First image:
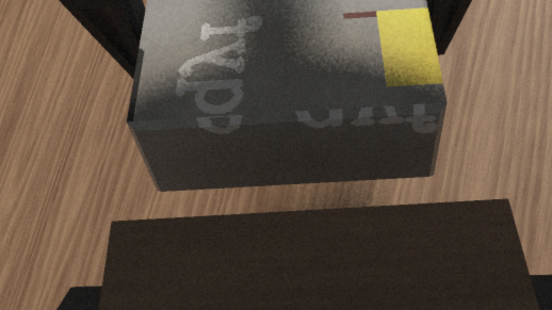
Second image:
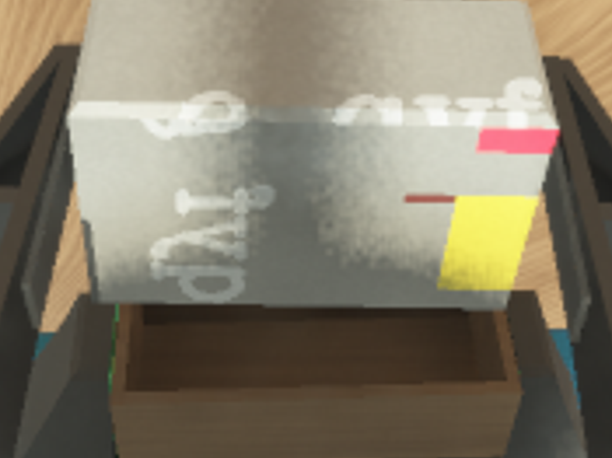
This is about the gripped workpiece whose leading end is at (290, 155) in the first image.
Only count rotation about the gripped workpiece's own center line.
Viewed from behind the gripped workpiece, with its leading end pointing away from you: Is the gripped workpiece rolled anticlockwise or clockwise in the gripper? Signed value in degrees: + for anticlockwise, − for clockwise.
2
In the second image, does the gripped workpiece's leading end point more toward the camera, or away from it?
away
